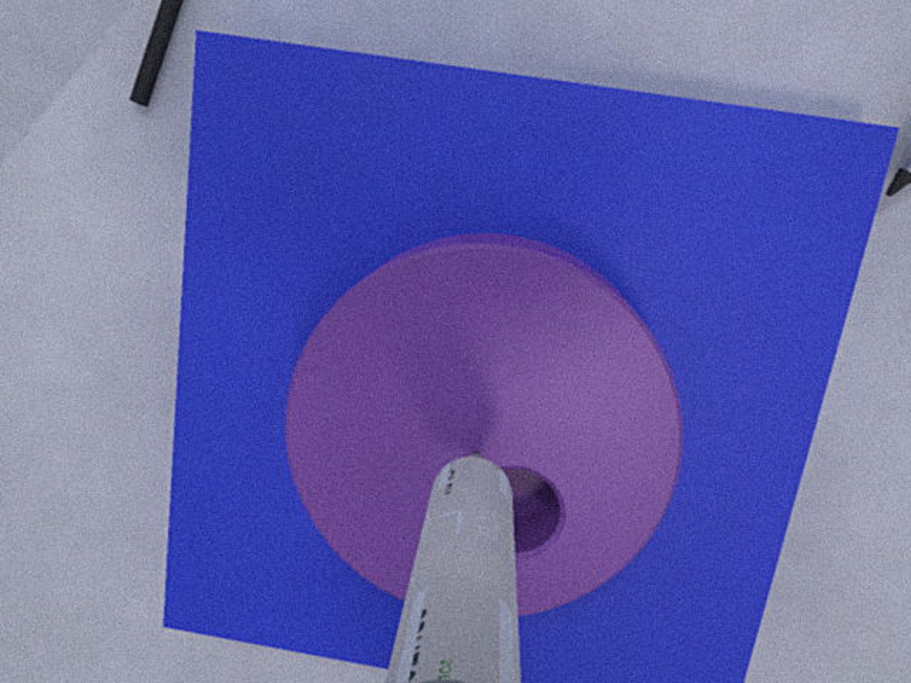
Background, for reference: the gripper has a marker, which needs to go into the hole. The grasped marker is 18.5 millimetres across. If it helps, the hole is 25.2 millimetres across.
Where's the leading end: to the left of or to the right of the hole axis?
Left
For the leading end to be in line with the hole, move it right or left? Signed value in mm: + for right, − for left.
+11.6
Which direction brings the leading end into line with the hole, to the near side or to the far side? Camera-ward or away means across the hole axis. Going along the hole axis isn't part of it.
Far side
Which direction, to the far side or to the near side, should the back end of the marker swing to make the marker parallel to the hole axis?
Far side
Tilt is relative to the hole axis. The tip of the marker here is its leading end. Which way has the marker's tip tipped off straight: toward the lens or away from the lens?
Away from the lens, by 4°.
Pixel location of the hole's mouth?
(514, 513)
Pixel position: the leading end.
(475, 454)
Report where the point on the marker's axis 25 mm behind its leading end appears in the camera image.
(472, 487)
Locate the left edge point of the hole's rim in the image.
(468, 509)
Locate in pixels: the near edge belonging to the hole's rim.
(517, 471)
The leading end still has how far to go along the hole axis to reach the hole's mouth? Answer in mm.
0.2 mm
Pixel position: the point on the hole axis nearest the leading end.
(514, 513)
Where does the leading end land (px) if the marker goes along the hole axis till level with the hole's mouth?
(475, 453)
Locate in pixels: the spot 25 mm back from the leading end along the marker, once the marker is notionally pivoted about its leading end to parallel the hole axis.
(470, 493)
